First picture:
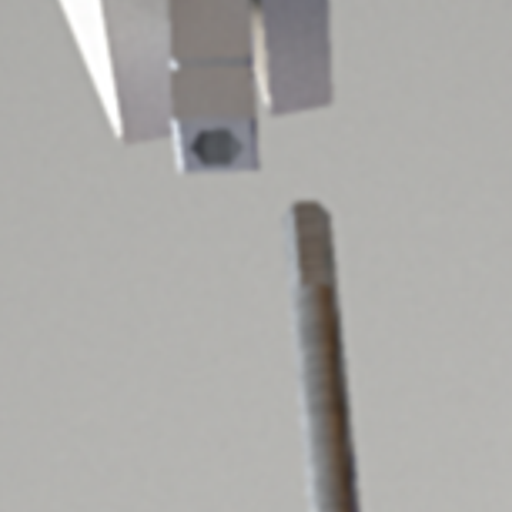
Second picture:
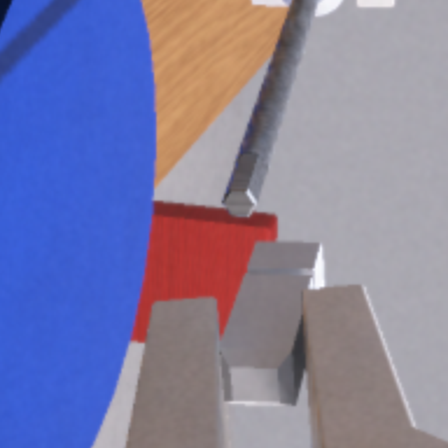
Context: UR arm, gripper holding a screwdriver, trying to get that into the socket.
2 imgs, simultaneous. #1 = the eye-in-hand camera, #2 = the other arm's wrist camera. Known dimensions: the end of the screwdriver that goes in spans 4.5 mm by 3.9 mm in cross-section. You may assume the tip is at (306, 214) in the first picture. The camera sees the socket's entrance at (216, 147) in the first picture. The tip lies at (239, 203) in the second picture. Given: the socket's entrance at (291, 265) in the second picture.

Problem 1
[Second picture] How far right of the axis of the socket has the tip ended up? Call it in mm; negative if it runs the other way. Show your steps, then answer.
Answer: Tip at (239, 203), socket at (291, 265)
Gap along the axis ≈ 10.7 mm
Pushed straight in, it lands at (222, 246)
Its miss has a component of 71.6 px left
Scale that way ≈ 8.52 px/mm
Offset = 71.6 / 8.52 = 8.4 mm
Answer: -8.4
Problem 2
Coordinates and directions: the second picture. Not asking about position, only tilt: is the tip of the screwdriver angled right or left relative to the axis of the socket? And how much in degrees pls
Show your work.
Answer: Tip at (239, 203)
50 mm back along its center line: (288, 51)
If it were straight, that would be at (299, 51)
The difference has a component of 10.0 px left
At about 6.47 px/mm, that's 10.0 / 6.47 = 1.5 mm
Its rear end leans asin(1.5 / 50) = 2° that way, so its tip points right
Answer: Right, 2°
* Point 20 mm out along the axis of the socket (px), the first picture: (222, 315)
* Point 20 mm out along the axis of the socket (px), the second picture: (315, 187)
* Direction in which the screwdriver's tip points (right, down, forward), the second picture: [-0.11, 0.47, -0.87]
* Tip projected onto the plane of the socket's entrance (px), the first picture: (301, 126)
